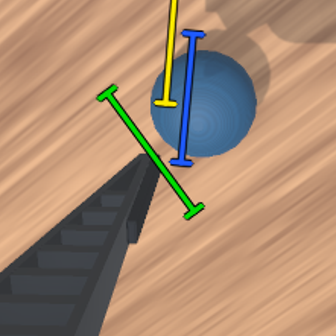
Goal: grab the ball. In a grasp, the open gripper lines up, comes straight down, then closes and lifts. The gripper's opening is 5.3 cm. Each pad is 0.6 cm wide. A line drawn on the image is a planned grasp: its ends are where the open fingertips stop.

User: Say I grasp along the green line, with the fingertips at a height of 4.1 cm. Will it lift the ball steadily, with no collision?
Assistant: No.
